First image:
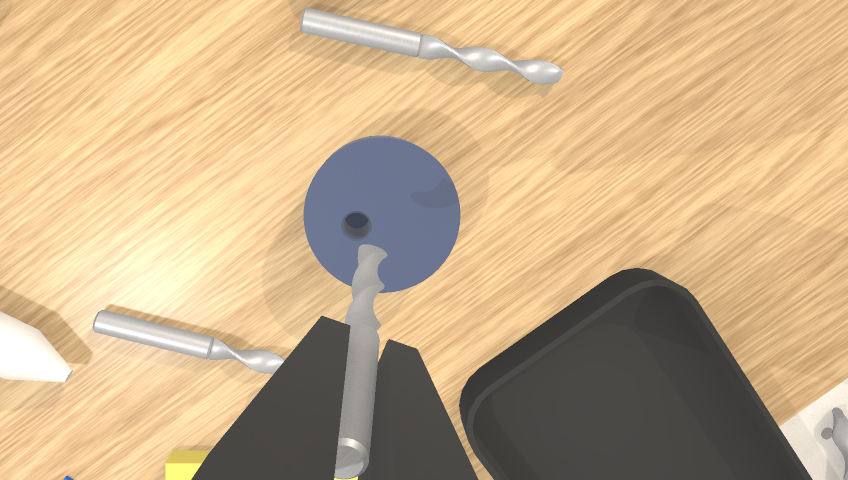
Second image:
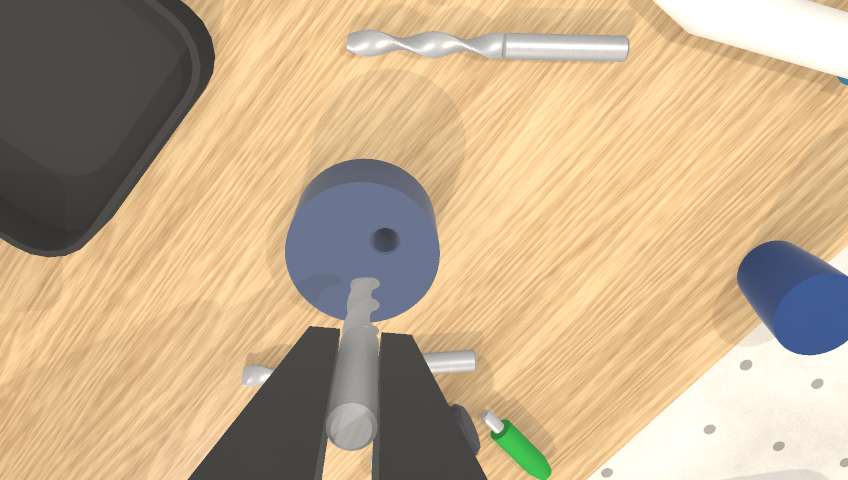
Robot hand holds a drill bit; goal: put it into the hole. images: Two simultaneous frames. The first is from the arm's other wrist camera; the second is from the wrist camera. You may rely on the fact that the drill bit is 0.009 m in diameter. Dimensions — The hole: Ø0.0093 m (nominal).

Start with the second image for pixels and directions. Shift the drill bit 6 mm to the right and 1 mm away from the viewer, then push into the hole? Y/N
No. Swing the drill bit's tail end 12° away from the viewer, pivoting on its leading end. Then make that move, and slide it straight in.
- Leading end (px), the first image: (373, 251)
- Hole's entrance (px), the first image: (356, 226)
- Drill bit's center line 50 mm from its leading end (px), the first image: (361, 330)
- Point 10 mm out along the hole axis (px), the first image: (356, 230)
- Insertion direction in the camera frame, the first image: [-0.08, -0.17, 0.98]
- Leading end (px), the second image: (365, 283)
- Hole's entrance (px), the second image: (385, 240)
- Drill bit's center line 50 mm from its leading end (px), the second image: (360, 337)
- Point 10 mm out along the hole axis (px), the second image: (384, 252)
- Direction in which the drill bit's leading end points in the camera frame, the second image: [-0.06, -0.19, 0.98]
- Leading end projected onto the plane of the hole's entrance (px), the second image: (368, 238)
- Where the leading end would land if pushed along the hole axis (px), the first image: (371, 232)
